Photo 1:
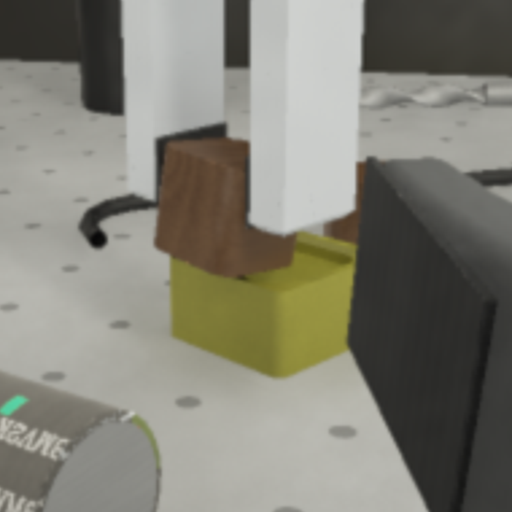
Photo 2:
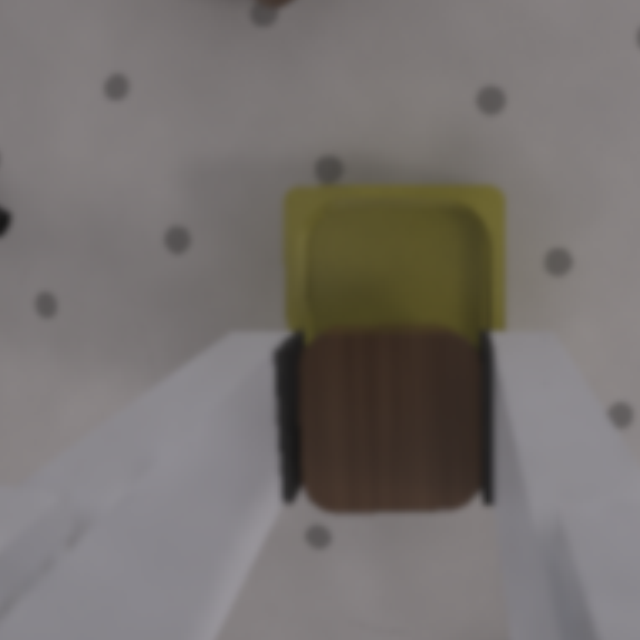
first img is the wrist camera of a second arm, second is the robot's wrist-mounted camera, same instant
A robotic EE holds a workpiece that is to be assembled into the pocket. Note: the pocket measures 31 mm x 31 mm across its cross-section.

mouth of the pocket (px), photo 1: (275, 254)
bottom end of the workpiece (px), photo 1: (222, 254)
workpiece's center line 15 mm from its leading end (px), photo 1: (231, 193)
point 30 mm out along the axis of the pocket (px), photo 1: (277, 133)
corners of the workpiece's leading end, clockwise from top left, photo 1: (144, 244), (221, 232), (301, 265), (222, 280)
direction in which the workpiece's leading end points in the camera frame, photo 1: [-0.11, 0.93, 0.35]
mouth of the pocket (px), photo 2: (394, 296)
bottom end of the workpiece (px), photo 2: (388, 400)
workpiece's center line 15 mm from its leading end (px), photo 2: (390, 414)
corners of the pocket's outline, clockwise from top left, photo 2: (304, 207), (484, 206), (483, 383), (308, 383)
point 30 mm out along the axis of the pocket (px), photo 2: (378, 327)
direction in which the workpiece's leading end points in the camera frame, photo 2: [-0.14, -0.02, 0.99]
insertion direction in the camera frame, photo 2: [-0.05, -0.14, 0.99]
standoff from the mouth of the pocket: 4.0 mm
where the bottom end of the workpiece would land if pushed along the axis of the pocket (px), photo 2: (390, 394)
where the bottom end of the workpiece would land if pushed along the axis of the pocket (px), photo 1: (222, 270)
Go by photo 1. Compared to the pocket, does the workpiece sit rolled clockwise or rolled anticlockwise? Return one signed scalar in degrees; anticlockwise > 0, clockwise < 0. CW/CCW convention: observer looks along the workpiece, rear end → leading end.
0
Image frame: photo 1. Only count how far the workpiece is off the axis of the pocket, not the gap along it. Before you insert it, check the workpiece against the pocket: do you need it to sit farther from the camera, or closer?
Farther
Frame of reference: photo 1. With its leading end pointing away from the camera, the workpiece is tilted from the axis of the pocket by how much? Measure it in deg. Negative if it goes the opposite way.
-1
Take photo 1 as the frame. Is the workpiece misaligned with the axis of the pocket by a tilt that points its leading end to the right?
no
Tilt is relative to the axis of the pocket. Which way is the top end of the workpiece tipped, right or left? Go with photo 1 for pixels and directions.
It's tipped right.
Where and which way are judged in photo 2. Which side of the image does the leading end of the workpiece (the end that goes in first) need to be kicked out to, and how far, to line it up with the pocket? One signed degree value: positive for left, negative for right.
-5°
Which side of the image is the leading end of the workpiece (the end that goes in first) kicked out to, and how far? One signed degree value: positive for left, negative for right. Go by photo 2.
5°
